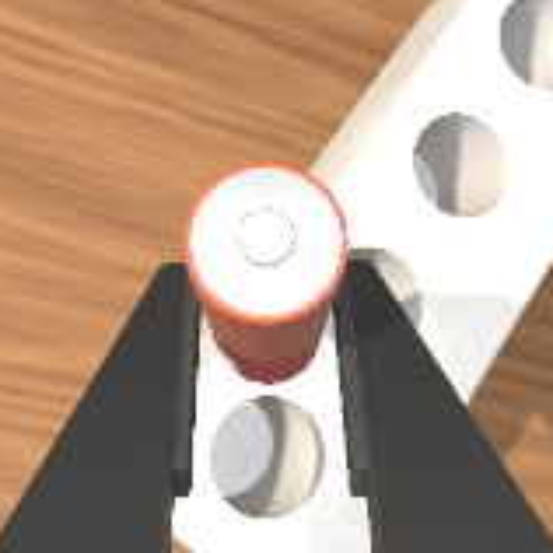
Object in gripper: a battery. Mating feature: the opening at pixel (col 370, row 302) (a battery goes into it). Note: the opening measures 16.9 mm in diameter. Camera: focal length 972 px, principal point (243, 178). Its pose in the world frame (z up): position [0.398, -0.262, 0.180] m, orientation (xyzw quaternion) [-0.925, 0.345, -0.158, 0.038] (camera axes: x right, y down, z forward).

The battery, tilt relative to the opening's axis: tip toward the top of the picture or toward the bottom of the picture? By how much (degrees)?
Down, 9 degrees
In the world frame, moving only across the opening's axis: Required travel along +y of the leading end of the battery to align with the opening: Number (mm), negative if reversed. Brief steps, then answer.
Move toward the bottom of the picture ≈ -2.0 mm, along [-0.57, -0.82, 0.00]
Move to the far side ≈ 18.8 mm, along [0.82, -0.57, 0.00]
y: -2.0 × -0.82 + 18.8 × -0.57 = -9.1 mm
Answer: -9.1
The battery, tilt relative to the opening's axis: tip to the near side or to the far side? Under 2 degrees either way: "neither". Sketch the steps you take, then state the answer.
Tip at (267, 330)
50 mm back along its center line: (265, 239)
If it were straight, that would be at (435, 313)
The difference has a component of 146.4 px to the near side
At about 10.86 px/mm, that's 146.4 / 10.86 = 13.5 mm
Its rear end leans asin(13.5 / 50) = 16° that way, so its tip points to the far side
Answer: Far side
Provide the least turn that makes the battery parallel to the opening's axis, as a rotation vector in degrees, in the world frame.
[17, 8, 0]
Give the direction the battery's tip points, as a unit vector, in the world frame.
[0.13, -0.29, -0.95]
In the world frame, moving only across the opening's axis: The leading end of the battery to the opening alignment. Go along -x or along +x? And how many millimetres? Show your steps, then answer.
Move toward the bottom of the picture ≈ -2.0 mm, along [-0.57, -0.82, 0.00]
Move to the far side ≈ 18.8 mm, along [0.82, -0.57, 0.00]
x: -2.0 × -0.57 + 18.8 × 0.82 = 16.6 mm
Answer: +x, 16.6 mm
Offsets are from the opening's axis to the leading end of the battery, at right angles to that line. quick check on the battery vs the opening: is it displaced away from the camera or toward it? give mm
toward the camera, 18.8 mm
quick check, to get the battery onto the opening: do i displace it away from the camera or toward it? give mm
away from the camera, 18.8 mm
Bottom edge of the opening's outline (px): (378, 359)
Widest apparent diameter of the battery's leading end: 106 px
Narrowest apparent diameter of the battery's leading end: 105 px
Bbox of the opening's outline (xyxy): [316, 246, 422, 360]
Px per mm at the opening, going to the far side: 6.2
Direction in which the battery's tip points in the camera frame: [0.03, 0.31, 0.95]
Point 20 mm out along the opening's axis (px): (430, 293)
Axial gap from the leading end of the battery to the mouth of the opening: 8.1 mm
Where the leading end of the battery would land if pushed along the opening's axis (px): (251, 332)
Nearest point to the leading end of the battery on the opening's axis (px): (392, 299)
